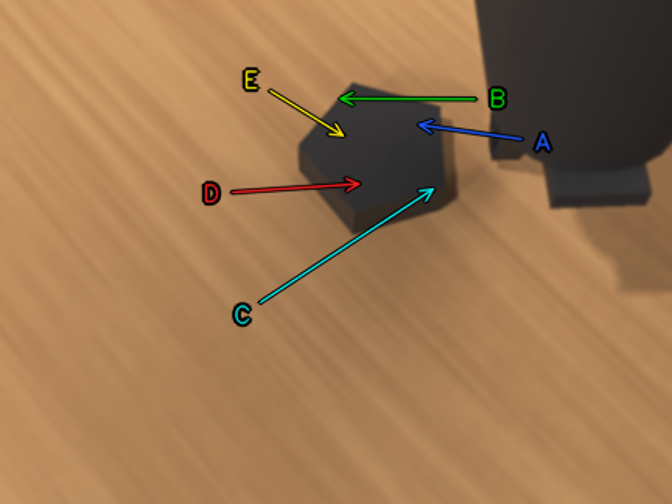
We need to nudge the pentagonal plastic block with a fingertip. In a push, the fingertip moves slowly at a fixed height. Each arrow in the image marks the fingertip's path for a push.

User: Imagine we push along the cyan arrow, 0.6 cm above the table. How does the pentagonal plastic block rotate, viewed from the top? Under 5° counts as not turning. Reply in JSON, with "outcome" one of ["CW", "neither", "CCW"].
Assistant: {"outcome": "CCW"}
